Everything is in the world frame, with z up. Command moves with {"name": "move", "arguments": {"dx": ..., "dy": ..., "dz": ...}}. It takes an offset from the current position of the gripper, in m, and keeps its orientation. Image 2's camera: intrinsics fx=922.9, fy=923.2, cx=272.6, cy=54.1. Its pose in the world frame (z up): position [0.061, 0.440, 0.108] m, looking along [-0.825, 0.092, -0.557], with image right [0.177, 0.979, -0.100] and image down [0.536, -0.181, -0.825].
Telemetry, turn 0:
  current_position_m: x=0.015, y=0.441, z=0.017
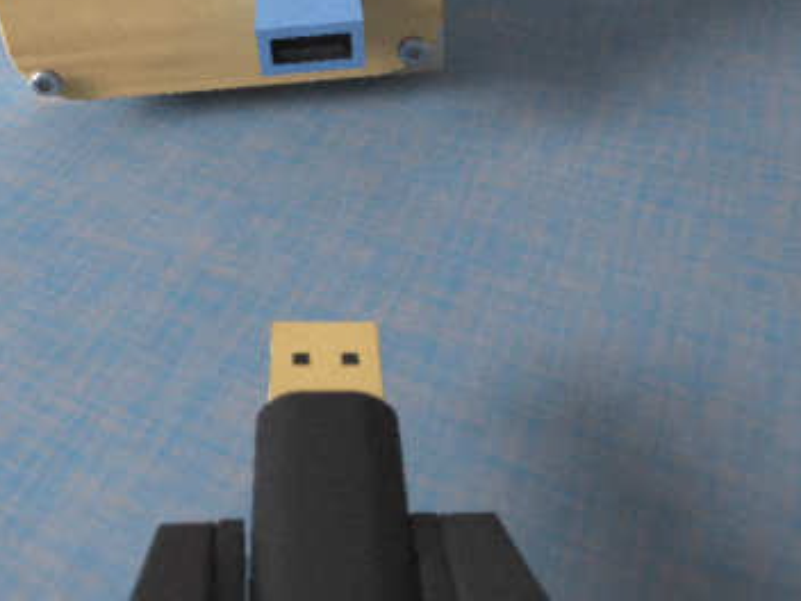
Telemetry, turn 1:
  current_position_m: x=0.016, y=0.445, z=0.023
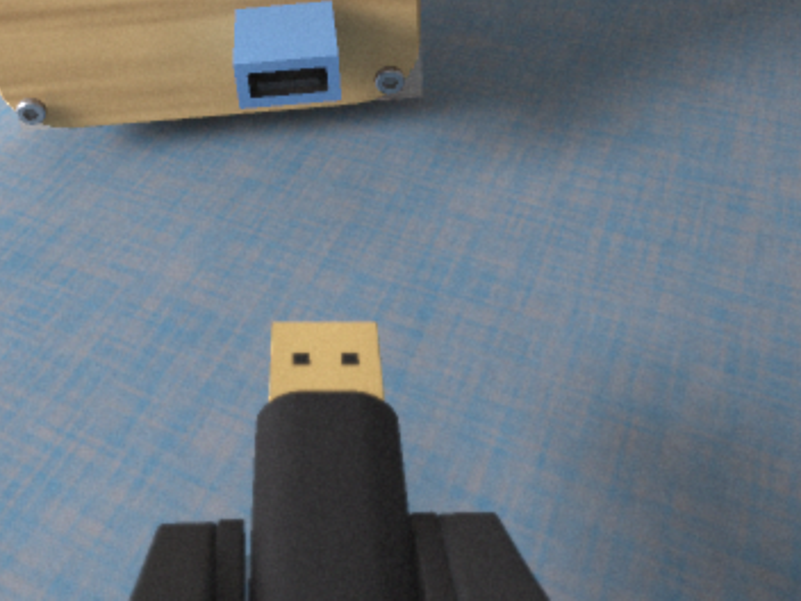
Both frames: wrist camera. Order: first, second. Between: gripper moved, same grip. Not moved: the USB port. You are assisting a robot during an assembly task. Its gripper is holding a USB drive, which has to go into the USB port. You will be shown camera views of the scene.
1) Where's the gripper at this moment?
x=0.016, y=0.445, z=0.023
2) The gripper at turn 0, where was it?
x=0.015, y=0.441, z=0.017
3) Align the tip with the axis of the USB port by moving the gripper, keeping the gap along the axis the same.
{"name": "move", "arguments": {"dx": 0.000, "dy": -0.003, "dz": 0.003}}
